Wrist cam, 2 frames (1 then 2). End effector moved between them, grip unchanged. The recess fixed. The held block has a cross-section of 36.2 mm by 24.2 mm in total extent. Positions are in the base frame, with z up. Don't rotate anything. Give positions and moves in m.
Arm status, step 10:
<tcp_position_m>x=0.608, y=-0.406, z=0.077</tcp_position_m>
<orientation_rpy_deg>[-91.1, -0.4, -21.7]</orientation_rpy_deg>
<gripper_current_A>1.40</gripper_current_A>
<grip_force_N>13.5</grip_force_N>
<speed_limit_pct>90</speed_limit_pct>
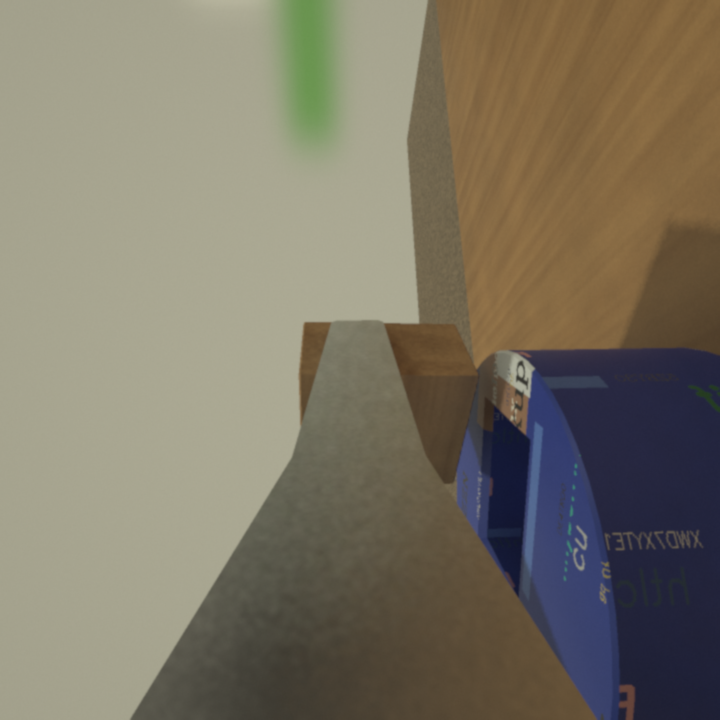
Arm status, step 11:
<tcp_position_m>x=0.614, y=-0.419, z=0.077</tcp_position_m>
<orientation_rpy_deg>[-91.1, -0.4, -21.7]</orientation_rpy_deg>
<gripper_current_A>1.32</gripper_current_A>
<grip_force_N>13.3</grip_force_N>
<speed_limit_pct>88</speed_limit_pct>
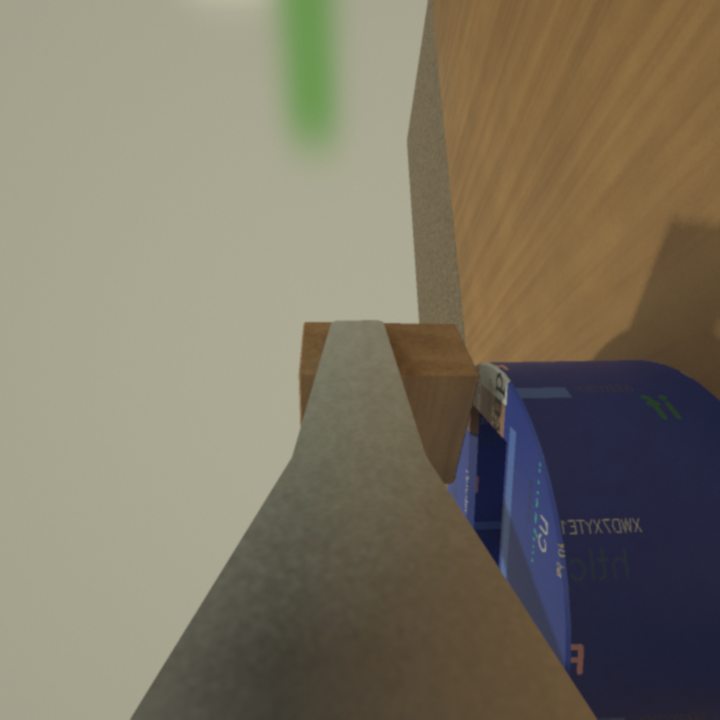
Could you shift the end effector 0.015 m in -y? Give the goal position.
x=0.614, y=-0.434, z=0.077

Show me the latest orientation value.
[-91.1, -0.4, -21.7]
